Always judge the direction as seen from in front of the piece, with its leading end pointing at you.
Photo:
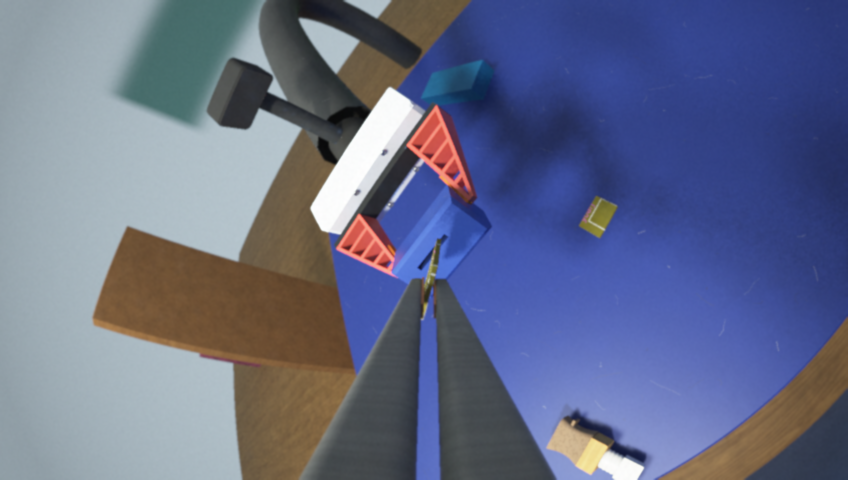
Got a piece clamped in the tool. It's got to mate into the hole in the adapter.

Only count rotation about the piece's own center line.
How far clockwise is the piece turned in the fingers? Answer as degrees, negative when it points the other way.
-13.5
